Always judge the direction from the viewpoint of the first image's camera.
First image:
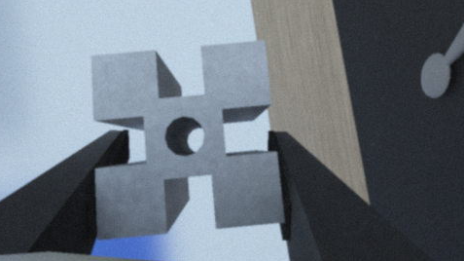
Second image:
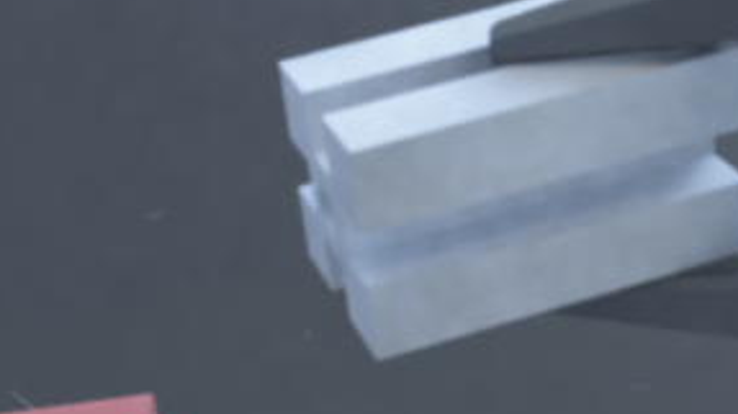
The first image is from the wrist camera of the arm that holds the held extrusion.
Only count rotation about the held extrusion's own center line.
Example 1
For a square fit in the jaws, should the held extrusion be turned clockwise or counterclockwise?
clockwise
